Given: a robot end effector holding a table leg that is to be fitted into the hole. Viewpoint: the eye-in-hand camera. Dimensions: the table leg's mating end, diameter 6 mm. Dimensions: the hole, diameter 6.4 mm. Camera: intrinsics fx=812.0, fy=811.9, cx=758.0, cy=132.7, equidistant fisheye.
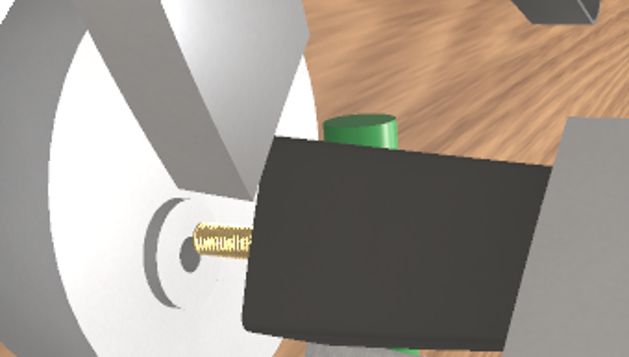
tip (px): (201, 238)
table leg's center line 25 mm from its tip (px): (313, 249)
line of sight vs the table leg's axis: 51.7°
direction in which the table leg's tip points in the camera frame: [-1.00, -0.02, -0.01]
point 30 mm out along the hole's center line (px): (328, 269)
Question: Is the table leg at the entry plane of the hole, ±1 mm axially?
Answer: yes
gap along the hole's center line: 0 mm
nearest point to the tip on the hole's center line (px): (191, 254)
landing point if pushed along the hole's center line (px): (200, 238)
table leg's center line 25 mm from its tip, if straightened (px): (313, 249)
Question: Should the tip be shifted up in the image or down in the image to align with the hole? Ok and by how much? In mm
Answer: 3 mm down
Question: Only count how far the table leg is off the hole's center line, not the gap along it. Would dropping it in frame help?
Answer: Yes
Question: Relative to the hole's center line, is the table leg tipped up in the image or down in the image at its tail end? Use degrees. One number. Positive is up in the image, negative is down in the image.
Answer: 0.0
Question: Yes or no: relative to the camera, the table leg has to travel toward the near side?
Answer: Yes
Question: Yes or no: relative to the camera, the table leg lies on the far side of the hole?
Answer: Yes
